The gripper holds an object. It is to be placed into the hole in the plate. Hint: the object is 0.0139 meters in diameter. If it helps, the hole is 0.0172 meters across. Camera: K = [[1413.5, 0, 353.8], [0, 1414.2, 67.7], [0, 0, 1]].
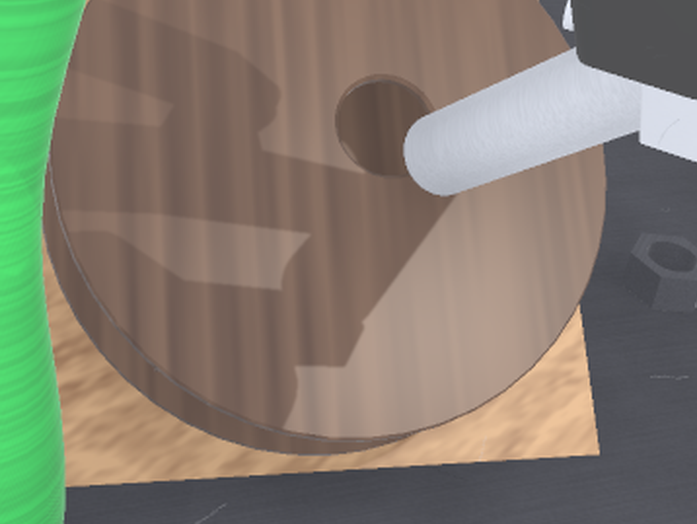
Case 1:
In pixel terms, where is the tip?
(440, 154)
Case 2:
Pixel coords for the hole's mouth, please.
(387, 125)
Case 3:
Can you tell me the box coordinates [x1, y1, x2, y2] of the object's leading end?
[404, 114, 476, 195]
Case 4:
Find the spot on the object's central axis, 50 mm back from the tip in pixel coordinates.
(617, 83)
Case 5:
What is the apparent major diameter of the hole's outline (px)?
102 px
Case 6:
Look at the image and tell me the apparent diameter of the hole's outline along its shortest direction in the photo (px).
91 px
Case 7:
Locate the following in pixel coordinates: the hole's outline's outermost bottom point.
(388, 174)
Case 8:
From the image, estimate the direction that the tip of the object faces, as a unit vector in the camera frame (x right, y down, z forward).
[-0.43, 0.25, 0.87]
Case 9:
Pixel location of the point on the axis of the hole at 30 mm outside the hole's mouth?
(448, 63)
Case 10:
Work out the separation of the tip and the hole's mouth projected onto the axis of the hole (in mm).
2.9 mm
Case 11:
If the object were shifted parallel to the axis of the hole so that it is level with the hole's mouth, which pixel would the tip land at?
(434, 159)
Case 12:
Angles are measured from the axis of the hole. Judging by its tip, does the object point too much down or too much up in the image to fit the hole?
up
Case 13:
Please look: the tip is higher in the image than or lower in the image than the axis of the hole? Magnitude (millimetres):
Lower, 5.3 mm
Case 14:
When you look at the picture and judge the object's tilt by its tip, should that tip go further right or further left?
The tip should go further right.
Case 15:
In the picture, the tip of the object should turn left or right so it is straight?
right
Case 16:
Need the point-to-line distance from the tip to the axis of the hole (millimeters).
9.8 mm
